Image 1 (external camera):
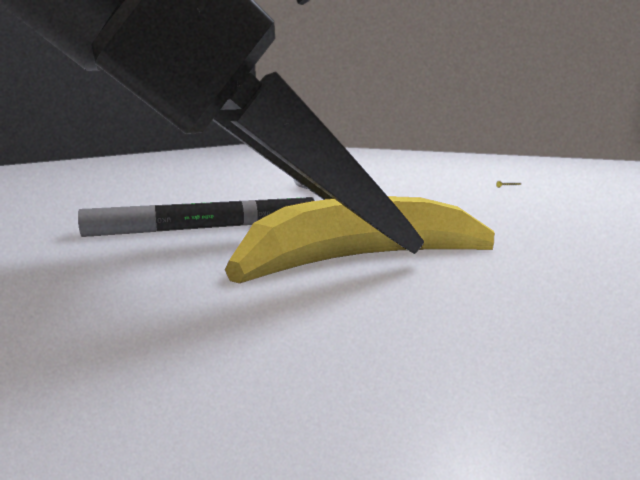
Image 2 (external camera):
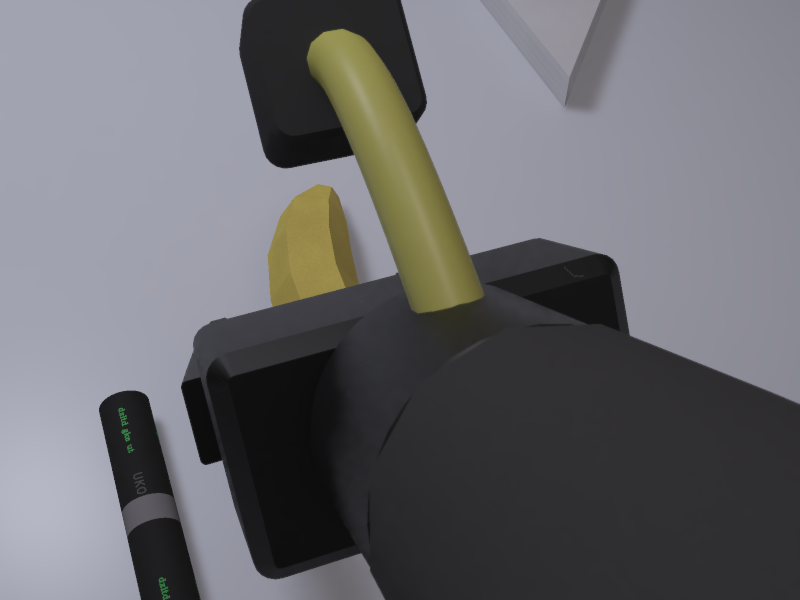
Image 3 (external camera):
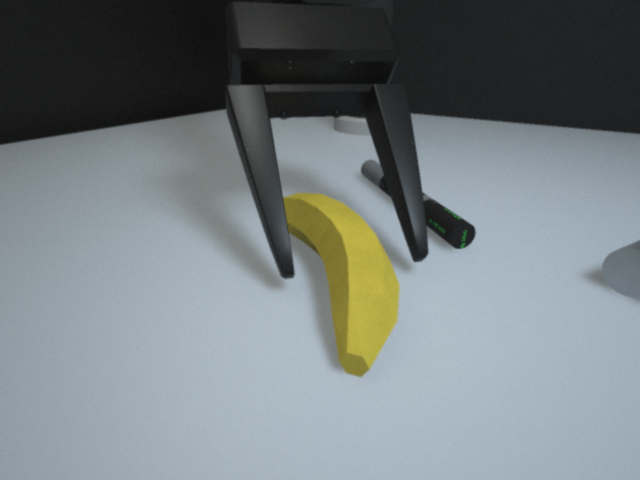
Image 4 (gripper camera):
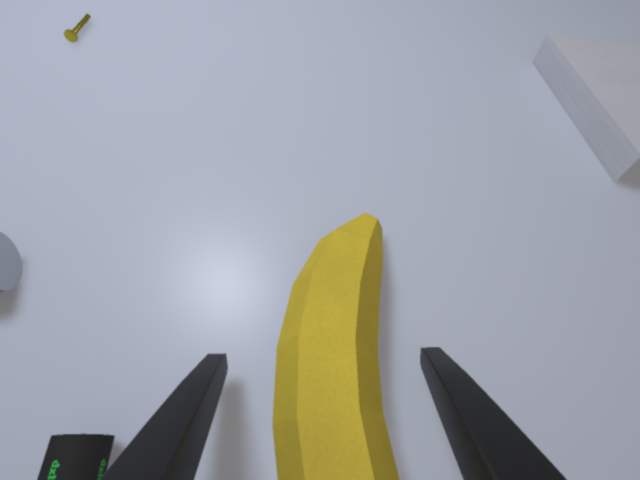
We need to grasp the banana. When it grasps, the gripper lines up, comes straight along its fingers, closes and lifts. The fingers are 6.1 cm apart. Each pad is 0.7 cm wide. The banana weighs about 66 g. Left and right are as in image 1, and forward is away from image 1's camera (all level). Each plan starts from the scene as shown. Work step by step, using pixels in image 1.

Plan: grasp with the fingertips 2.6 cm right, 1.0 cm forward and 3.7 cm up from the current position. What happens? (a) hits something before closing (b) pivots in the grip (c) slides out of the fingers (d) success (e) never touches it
Open fingertips: (406, 156) and (469, 167)
Their height above the table: 4.6 cm
Way in: clear.
Between the pads: nothing. They close 2.2 cm to the side of it.
Answer: e

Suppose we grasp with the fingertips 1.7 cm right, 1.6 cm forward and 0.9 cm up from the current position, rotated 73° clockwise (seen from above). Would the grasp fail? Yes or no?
Open fingertips: (373, 214) and (447, 202)
Their height above the table: 1.8 cm
Way in: a finger hits the banana at (359, 197).
Answer: Yes

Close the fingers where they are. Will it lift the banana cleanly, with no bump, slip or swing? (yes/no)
Open fingertips: (363, 218) and (415, 246)
Their height above the table: 0.9 cm
Way in: clear.
The fingers overlap it by 3.2 cm from their tips.
Width at the pads: 3.0 cm
Once gripped, the pads press on it head-on.
Weight: about 66 g
Center of mass: (362, 229)
The pads can hold that.
Answer: yes

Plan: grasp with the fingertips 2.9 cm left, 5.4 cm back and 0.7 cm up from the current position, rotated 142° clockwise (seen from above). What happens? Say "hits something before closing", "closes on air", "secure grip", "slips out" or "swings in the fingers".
Open fingertips: (280, 235) and (405, 259)
Their height above the table: 1.6 cm
Way in: a finger hits the banana at (299, 208).
Answer: hits something before closing
